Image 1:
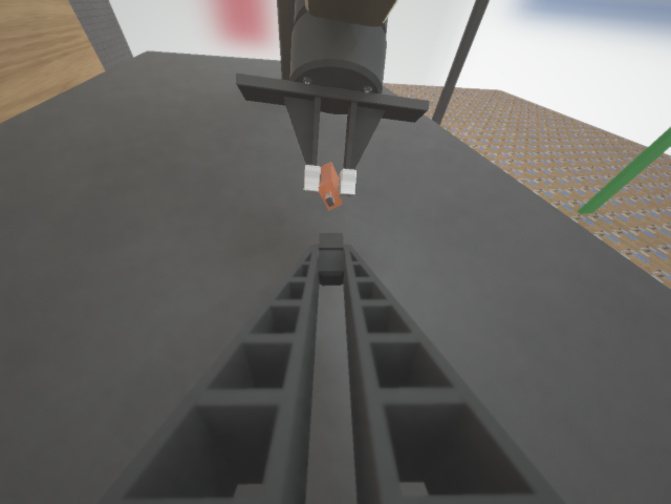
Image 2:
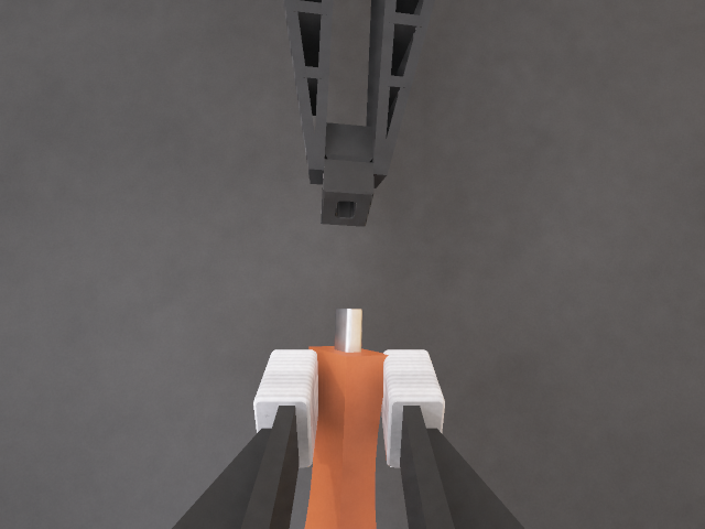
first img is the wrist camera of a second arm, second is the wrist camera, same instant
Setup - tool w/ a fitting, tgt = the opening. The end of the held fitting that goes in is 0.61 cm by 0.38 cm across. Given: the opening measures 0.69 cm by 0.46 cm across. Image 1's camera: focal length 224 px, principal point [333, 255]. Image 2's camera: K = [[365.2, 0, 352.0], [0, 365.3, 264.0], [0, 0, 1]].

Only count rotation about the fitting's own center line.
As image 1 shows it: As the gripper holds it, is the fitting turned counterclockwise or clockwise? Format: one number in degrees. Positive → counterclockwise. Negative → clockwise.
+31
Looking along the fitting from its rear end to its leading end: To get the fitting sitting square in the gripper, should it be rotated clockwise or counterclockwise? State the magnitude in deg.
31 degrees counterclockwise
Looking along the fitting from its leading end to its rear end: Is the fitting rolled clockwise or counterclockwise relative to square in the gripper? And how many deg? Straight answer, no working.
31 degrees counterclockwise
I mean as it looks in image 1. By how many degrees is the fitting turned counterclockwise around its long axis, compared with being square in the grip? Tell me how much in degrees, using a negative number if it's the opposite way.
+31
